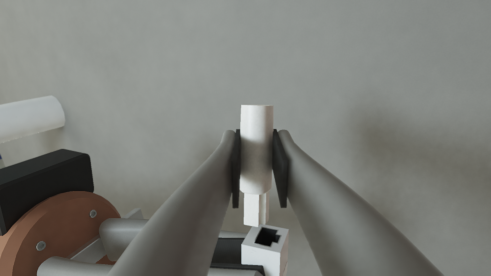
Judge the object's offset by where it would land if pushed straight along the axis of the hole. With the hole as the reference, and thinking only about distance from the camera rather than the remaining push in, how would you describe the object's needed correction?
Closer to the camera
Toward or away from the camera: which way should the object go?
Toward the camera
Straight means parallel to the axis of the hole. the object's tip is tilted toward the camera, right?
yes
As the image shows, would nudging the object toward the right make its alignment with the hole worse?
No
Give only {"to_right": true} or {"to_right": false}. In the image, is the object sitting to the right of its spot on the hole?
{"to_right": false}
